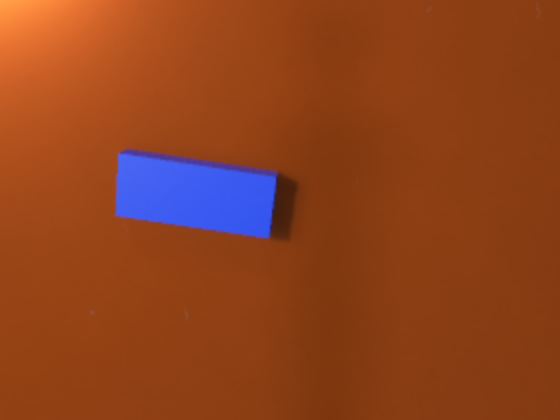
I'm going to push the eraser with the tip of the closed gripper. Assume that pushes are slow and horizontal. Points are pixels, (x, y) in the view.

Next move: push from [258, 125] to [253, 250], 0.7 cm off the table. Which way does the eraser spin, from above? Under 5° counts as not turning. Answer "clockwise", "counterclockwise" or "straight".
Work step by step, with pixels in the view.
In the view, it goes mostly down.
The center of mass is at [197, 193].
The push's line passes right of the center of mass.
Pushing down, right of the center of mass, turns it clockwise.
Answer: clockwise
